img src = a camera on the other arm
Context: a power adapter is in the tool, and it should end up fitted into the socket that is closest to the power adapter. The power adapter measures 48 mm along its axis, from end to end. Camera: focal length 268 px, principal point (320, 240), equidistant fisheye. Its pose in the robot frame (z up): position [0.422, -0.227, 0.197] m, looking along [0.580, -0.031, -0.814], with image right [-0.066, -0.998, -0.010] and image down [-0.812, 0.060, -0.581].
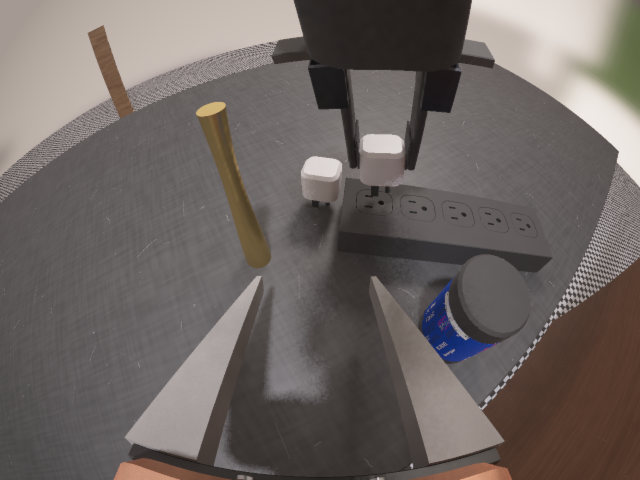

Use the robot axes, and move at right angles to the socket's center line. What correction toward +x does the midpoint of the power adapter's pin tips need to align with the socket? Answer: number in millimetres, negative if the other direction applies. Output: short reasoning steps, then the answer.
Move to the right ≈ -3.4 mm, along [-0.35, -0.94, 0.00]
Move further from the camera ≈ -2.8 mm, along [0.94, -0.35, 0.00]
x: -3.4 × -0.35 + -2.8 × 0.94 = -1.4 mm
Answer: -1.4
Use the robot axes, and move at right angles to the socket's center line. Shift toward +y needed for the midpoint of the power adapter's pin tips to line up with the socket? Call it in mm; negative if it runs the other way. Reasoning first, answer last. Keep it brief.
Move to the right ≈ -3.4 mm, along [-0.35, -0.94, 0.00]
Move further from the camera ≈ -2.8 mm, along [0.94, -0.35, 0.00]
y: -3.4 × -0.94 + -2.8 × -0.35 = 4.2 mm
Answer: 4.2
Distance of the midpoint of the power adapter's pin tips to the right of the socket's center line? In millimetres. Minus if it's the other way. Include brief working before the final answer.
Tip at (380, 191), socket at (374, 202)
Gap along the axis ≈ 11.5 mm
Pushed straight in, it lands at (378, 200)
Its miss has a component of 3.8 px to the right
Scale that way ≈ 1.14 px/mm
Offset = 3.8 / 1.14 = 3.3 mm
Answer: 3.3
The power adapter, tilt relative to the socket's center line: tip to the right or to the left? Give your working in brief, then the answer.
Tip at (380, 191)
30 mm back along its center line: (381, 162)
If it were straight, that would be at (386, 163)
The difference has a component of 4.8 px to the left
At about 1.3 px/mm, that's 4.8 / 1.3 = 3.7 mm
Its upper end leans asin(3.7 / 30) = 7° that way, so its tip points to the right
Answer: Right
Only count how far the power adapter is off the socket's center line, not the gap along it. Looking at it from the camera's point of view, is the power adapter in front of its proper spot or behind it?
behind
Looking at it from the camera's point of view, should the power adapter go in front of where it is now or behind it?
front
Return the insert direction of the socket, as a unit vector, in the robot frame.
[0.00, 0.00, -1.00]
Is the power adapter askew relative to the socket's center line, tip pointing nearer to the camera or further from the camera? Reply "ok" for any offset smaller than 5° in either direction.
ok
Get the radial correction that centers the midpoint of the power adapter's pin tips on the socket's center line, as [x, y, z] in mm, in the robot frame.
[-1.4, 4.1, 0.0]
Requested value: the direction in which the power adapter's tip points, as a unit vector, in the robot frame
[-0.05, -0.11, -0.99]
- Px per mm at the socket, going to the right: 1.1
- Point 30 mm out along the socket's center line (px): (379, 176)
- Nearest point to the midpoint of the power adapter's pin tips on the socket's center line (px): (376, 192)
